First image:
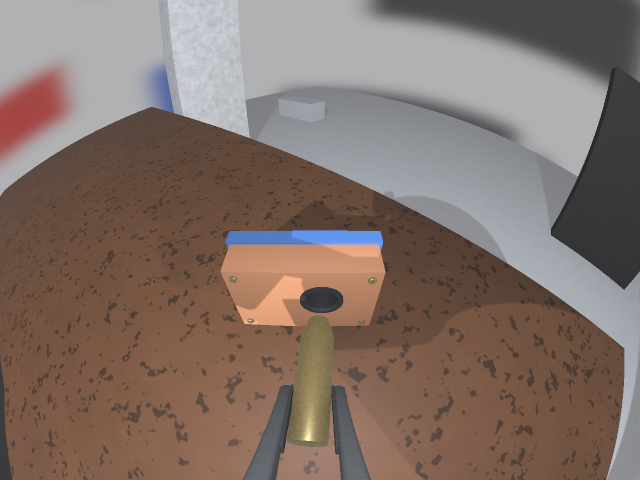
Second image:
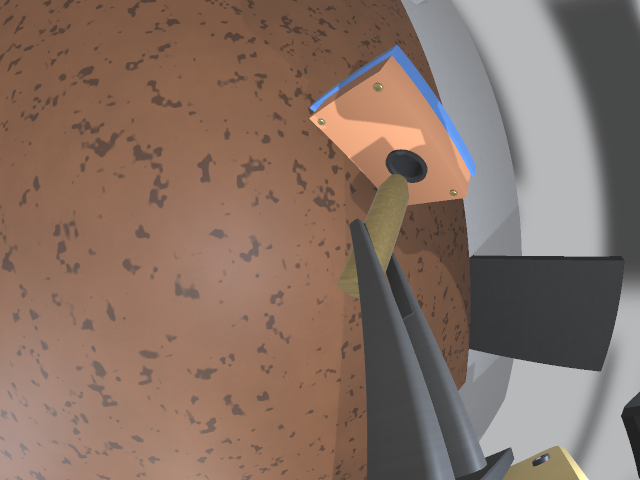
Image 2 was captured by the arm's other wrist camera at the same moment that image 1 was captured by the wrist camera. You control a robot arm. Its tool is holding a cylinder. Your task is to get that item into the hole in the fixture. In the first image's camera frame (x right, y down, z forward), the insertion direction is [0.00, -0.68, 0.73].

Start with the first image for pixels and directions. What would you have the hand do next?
Swing the cylinder's rear end 3.8° right and 8.0° away from the camera, pivoting on its tip. Shift the cylinder 1.4 mm right. Then guide it straight in.
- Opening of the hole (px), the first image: (321, 302)
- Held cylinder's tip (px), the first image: (318, 321)
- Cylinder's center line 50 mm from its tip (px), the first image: (309, 419)
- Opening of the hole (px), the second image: (405, 167)
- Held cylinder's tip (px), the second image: (397, 182)
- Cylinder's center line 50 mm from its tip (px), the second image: (365, 267)
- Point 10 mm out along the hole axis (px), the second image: (400, 181)
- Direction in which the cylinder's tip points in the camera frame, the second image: [0.41, -0.78, 0.46]
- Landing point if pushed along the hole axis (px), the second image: (404, 166)
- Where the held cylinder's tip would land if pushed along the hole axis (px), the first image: (318, 302)
